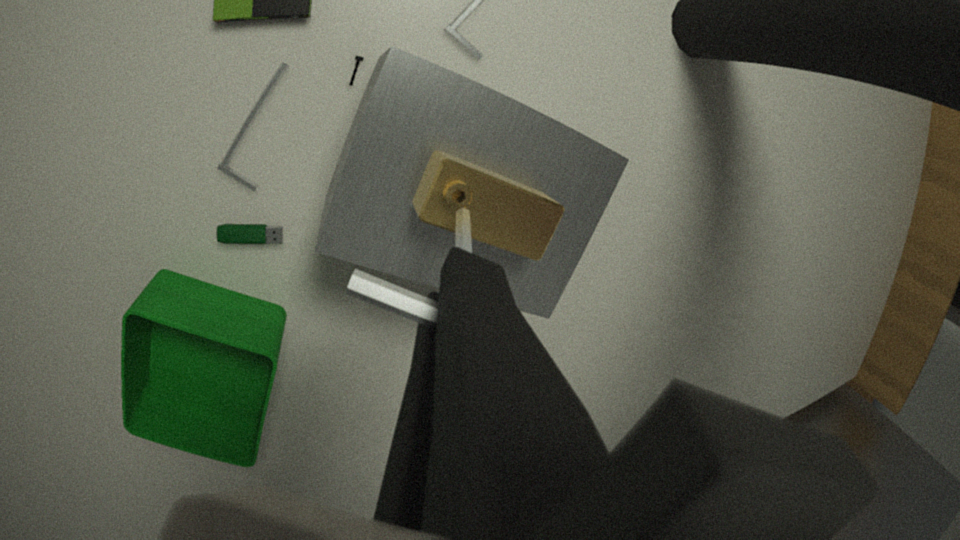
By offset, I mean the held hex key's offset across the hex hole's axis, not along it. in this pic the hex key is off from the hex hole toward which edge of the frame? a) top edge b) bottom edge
b
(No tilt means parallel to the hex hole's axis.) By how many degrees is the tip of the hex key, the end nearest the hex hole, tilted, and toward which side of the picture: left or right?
13° to the right
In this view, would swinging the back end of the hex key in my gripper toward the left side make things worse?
Yes
